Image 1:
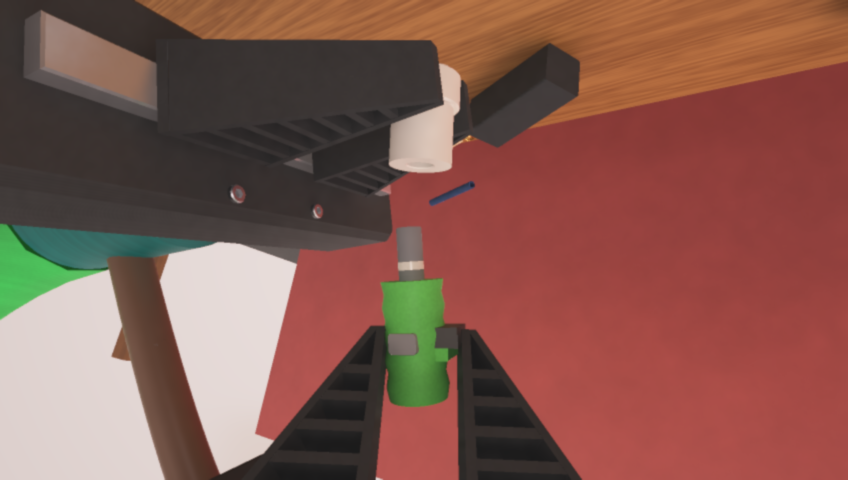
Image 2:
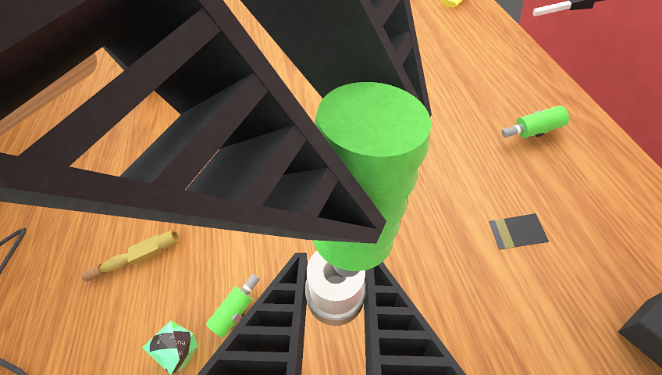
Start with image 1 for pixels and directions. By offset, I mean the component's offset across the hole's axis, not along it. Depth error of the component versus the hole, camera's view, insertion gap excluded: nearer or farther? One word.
farther
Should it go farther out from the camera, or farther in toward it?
Farther in toward the camera, 4.1 mm.
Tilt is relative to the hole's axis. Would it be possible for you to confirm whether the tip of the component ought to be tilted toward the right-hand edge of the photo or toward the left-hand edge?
It ought to be tilted toward the right-hand edge.
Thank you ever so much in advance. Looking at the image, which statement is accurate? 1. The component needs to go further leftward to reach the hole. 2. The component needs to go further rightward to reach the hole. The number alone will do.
2
